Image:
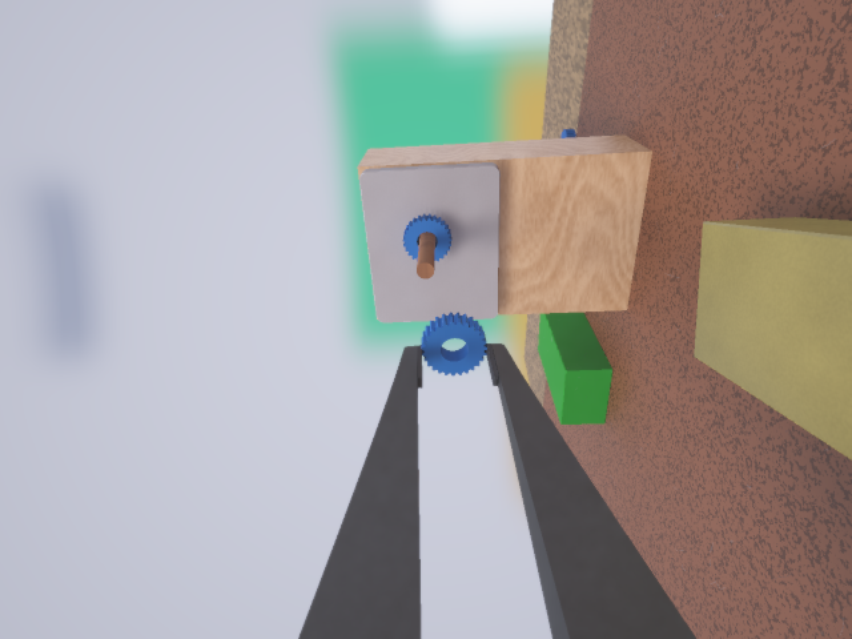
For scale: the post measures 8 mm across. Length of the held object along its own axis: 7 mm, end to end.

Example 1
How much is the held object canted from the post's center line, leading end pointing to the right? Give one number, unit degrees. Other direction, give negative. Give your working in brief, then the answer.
Leading end at (453, 339)
10 mm back along its center line: (455, 354)
If it were straight, that would be at (453, 354)
The difference has a component of 1.4 px to the right
At about 2.7 px/mm, that's 1.4 / 2.7 = 0.5 mm
Its back end leans asin(0.5 / 10) = 3° that way, so its leading end points to the left
Answer: -3
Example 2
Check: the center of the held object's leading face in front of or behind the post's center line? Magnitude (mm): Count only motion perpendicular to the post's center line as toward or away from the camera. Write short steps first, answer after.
Leading end at (453, 339), post at (425, 270)
Gap along the axis ≈ 37.8 mm
Pushed straight on, it lands at (451, 293)
Its miss has a component of 22.0 px away from the viewer
Scale that way ≈ 1.98 px/mm
Offset = 22.0 / 1.98 = 11.1 mm
Answer: behind, 11.1 mm
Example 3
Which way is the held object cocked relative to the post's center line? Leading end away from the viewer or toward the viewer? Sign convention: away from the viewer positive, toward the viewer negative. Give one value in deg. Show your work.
Leading end at (453, 339)
10 mm back along its center line: (455, 354)
If it were straight, that would be at (453, 354)
The difference has a component of 0.2 px away from the viewer
At about 2.22 px/mm, that's 0.2 / 2.22 = 0.1 mm
Its back end leans asin(0.1 / 10) = 1° that way, so its leading end points toward the viewer
Answer: -1
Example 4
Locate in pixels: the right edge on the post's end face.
(434, 271)
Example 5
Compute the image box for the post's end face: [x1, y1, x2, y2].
[416, 262, 434, 279]
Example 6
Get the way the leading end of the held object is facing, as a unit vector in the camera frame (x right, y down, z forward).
[-0.03, -0.49, 0.87]
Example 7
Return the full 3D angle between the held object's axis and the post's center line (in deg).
3 degrees
